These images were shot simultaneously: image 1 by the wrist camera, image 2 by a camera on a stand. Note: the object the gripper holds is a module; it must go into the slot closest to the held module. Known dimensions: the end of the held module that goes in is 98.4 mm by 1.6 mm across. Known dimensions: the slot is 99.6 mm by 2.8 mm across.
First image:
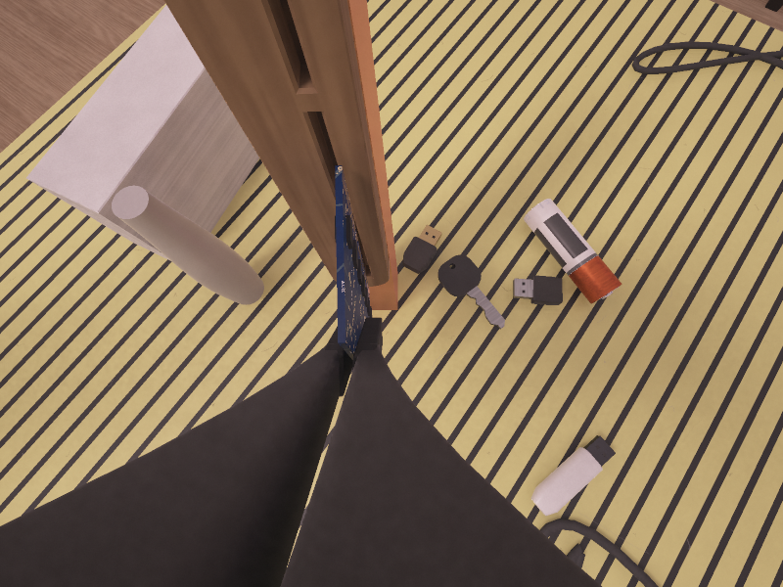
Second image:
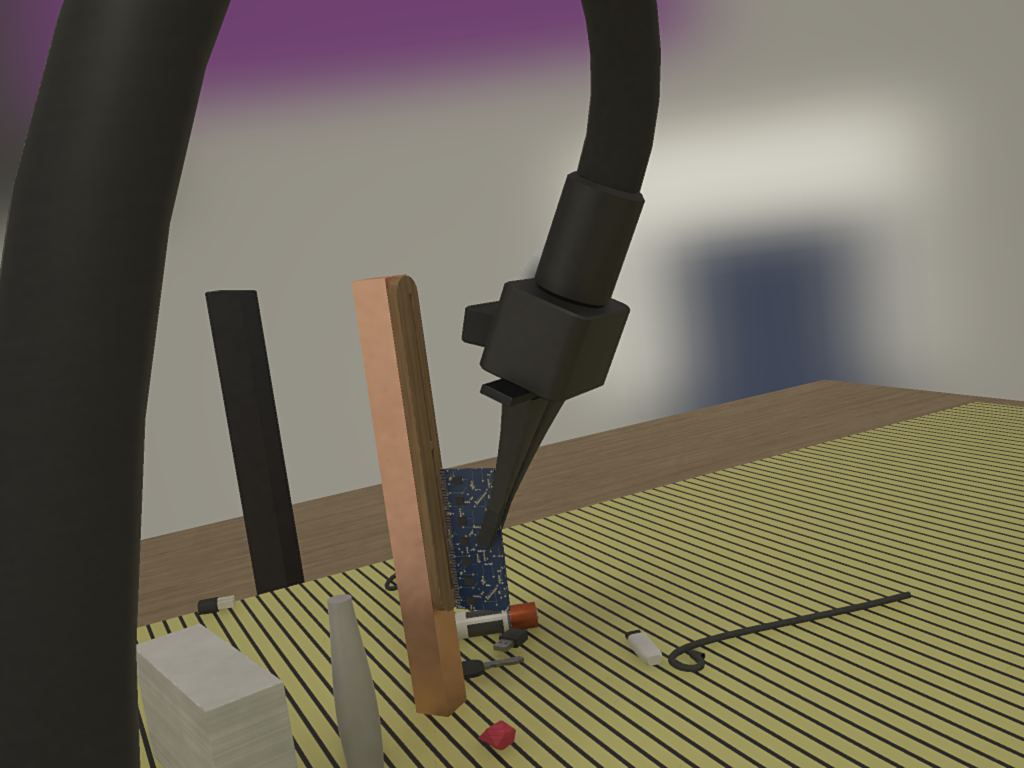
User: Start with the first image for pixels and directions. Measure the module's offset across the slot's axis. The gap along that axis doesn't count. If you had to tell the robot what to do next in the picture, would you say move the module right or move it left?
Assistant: I'd say move it left.
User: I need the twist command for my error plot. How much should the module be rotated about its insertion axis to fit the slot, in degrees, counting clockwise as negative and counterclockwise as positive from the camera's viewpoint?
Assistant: 2°
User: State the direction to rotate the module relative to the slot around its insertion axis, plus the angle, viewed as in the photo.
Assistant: counterclockwise, 2°
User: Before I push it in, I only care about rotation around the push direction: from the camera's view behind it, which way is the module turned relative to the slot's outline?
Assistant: Clockwise
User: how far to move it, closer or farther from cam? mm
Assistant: closer, 13.2 mm
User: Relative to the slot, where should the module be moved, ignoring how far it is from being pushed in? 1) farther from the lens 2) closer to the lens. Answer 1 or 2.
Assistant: 2
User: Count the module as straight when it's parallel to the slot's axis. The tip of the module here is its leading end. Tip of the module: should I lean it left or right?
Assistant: Right.
